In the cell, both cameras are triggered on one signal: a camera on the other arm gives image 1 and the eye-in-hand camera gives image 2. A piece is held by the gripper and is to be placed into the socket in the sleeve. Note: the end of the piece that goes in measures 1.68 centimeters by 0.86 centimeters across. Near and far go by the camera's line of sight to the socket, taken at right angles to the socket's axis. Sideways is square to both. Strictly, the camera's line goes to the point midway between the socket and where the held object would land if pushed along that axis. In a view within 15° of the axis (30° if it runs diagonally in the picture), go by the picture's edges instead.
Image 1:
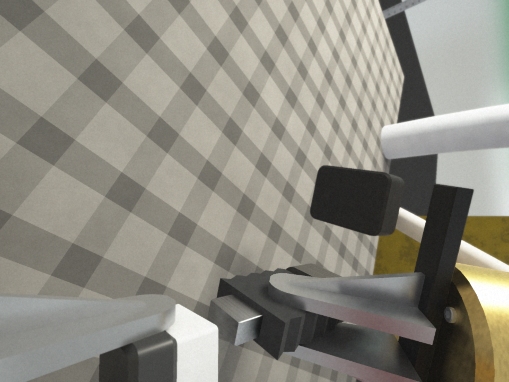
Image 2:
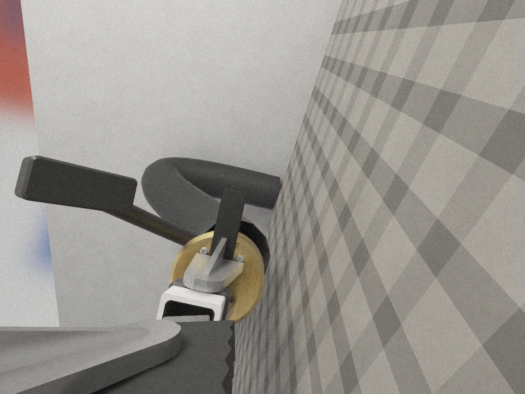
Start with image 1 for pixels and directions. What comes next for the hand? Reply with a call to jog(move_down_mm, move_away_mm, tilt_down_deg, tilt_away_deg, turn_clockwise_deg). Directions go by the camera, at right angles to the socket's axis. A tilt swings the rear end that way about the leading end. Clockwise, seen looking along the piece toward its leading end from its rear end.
jog(2.9, -1.2, -1, -4, 13)
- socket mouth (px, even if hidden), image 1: [195, 341]
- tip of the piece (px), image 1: [221, 321]
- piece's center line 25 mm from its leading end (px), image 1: [270, 306]
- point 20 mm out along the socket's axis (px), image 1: [244, 323]
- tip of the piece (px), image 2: [187, 327]
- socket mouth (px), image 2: [187, 319]
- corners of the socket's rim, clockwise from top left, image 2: [167, 301], [213, 311], [207, 338], [161, 328]
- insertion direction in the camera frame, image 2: [0.00, 0.06, 1.00]
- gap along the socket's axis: 12 mm
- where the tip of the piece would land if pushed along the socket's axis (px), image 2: [194, 315]
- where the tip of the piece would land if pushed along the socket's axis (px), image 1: [191, 331]
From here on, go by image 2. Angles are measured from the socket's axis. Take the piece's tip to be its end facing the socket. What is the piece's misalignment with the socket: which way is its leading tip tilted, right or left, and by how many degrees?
Left, 3 degrees
